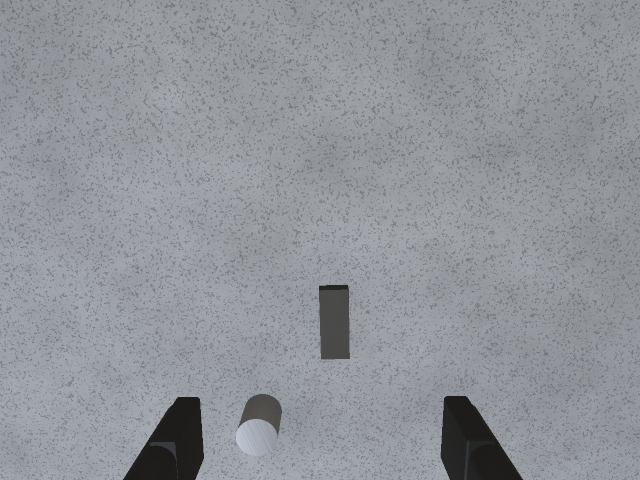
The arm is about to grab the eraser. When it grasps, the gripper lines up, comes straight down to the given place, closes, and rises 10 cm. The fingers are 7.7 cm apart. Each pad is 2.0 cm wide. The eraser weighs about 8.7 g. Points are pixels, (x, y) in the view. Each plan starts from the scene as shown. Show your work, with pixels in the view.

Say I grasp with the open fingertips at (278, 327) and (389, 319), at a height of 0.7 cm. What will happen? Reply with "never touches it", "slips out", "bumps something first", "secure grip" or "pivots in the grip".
Way in: clear.
The fingers overlap it by 0.4 cm from their tips.
Width at the pads: 2.0 cm
Once gripped, the pads press on it head-on.
Weight: about 8.7 g
Center of mass: (334, 322), 0.0 cm horizontally from the middle of where it's gripped
The pads can hold that.
Answer: secure grip

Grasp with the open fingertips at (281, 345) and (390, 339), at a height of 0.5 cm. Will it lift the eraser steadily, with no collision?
Way in: clear.
The fingers overlap it by 0.6 cm from their tips.
Width at the pads: 1.9 cm
Once gripped, the pads press on it head-on.
Weight: about 8.7 g
Center of mass: (334, 322), 1.7 cm horizontally from the middle of where it's gripped
The pads can hold that.
Answer: Yes

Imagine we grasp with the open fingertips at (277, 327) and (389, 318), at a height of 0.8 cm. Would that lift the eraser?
Way in: clear.
The fingers overlap it by 0.3 cm from their tips.
Width at the pads: 2.0 cm
Once gripped, the pads press on it head-on.
Weight: about 8.7 g
Center of mass: (334, 322), 0.1 cm horizontally from the middle of where it's gripped
The pads can hold that.
Answer: Yes.

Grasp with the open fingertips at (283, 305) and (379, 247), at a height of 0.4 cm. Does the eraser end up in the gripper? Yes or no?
Way in: clear.
The fingers overlap it by 0.6 cm from their tips.
They meet a corner or a slope.
That's too steep for friction to hold.
Answer: No

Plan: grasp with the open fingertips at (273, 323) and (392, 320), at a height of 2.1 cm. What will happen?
Way in: clear.
Between the pads: nothing. They close 1.0 cm short of it.
Answer: The fingers miss it, and close on air.
